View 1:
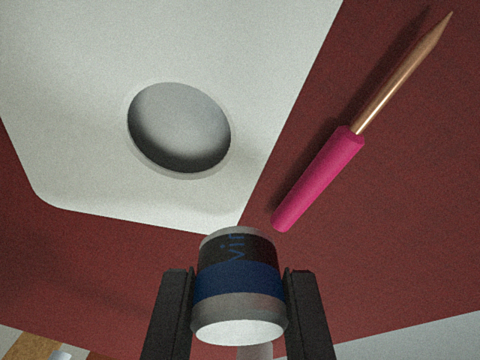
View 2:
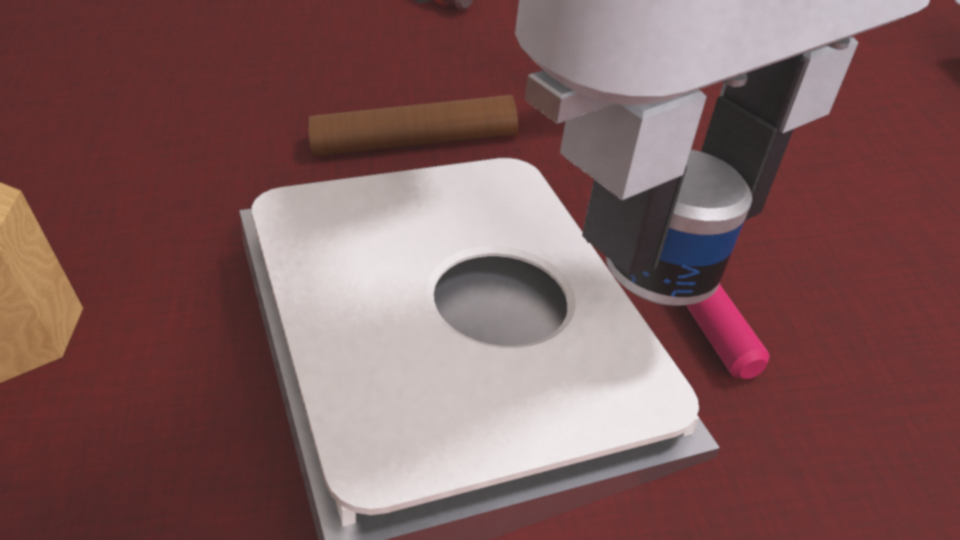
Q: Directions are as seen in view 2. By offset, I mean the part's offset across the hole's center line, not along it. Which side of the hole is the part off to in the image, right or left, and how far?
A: Right, 41.3 mm
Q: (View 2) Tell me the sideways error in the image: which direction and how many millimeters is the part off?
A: Right, 41.3 mm
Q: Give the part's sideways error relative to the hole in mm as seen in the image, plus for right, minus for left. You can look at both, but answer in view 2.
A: +41.3 mm
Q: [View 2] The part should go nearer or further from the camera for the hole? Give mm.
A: Further, 5.1 mm.
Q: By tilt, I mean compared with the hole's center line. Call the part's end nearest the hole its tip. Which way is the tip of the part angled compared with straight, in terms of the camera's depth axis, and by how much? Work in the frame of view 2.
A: Toward the camera, 2°
